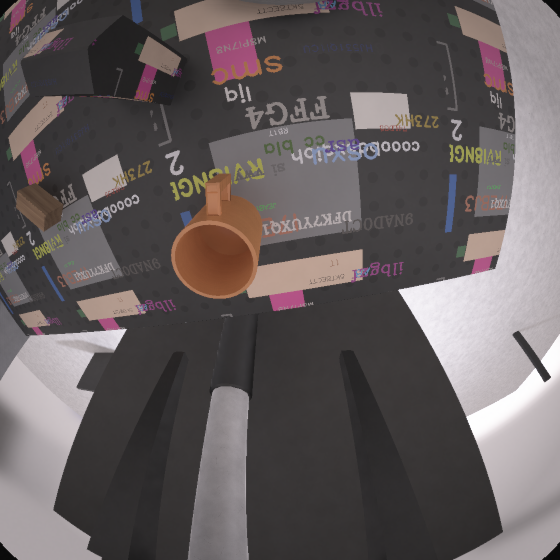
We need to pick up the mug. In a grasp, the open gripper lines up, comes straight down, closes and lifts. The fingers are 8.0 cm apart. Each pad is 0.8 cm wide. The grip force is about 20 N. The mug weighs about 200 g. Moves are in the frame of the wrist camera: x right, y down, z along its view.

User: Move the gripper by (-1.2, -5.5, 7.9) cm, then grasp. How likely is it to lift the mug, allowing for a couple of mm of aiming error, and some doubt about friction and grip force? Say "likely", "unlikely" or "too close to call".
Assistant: unlikely

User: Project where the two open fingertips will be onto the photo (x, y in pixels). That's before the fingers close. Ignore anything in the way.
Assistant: (206, 261) and (302, 259)

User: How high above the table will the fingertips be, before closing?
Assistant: 8.9 cm

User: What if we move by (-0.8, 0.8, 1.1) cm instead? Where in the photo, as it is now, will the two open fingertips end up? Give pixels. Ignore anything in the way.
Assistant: (182, 362) and (321, 363)

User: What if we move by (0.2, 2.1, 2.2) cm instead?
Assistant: (205, 377) and (333, 376)

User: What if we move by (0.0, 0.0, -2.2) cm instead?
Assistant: (168, 370) and (352, 370)

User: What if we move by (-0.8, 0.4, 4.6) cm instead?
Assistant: (200, 341) and (312, 340)
